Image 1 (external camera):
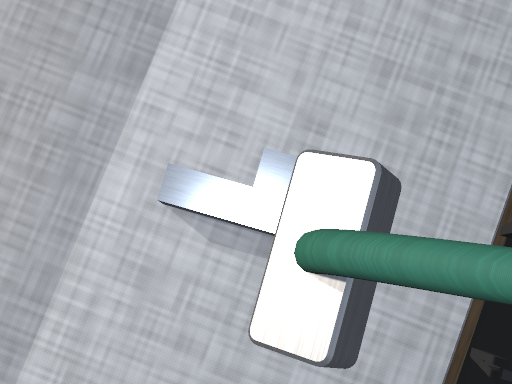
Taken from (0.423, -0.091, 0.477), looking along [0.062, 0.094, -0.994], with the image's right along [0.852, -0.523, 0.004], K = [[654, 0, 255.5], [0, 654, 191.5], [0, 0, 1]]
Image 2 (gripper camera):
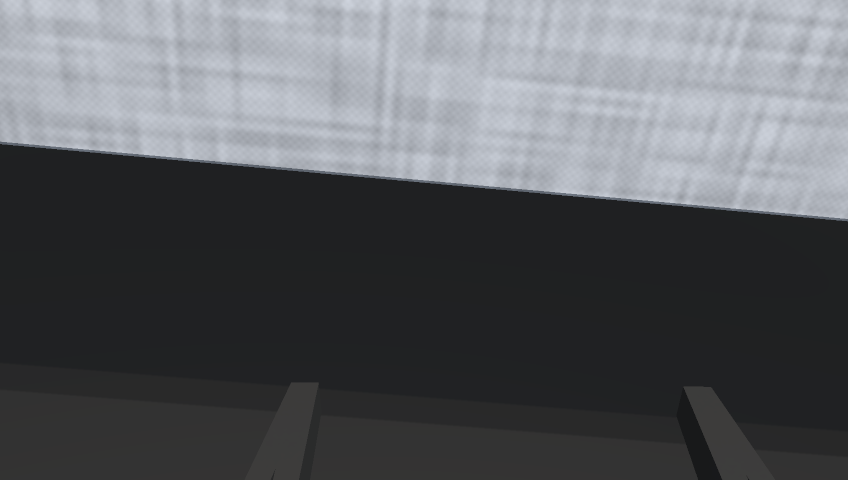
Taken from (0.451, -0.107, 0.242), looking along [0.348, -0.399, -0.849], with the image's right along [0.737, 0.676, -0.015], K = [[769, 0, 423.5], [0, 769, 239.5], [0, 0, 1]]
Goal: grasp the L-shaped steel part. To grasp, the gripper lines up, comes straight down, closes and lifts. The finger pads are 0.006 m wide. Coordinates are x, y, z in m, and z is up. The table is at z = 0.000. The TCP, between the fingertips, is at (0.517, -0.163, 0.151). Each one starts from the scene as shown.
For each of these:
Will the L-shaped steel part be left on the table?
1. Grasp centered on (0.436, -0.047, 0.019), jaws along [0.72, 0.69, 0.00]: No
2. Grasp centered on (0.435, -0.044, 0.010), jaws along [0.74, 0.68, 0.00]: No
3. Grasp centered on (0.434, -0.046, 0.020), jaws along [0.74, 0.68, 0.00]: No
